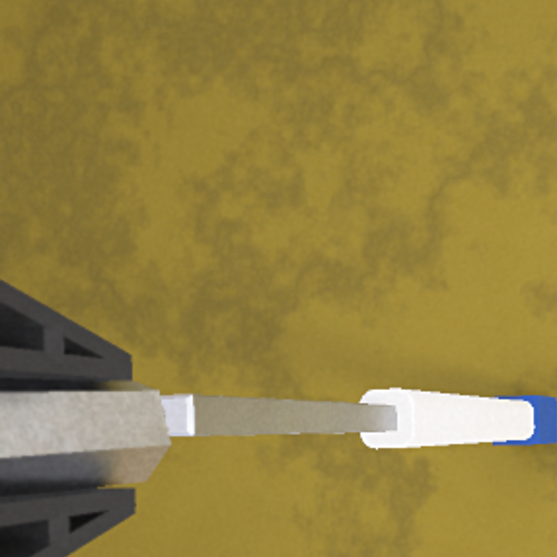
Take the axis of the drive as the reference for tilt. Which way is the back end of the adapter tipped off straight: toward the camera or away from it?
The back end is tipped away from the camera.

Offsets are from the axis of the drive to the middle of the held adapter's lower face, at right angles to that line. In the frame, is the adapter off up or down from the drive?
down

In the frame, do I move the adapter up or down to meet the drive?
up

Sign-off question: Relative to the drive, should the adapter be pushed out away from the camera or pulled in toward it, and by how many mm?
Out away from the camera, 5.2 mm

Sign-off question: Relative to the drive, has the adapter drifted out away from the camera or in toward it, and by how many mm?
In toward the camera, 5.2 mm

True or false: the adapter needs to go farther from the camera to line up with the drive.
True

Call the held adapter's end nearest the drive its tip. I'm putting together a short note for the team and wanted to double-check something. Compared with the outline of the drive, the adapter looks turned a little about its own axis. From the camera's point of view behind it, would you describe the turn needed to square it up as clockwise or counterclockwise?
Counterclockwise

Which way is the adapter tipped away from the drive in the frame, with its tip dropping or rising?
rising

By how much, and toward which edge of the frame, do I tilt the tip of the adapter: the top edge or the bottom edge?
3° toward the bottom edge
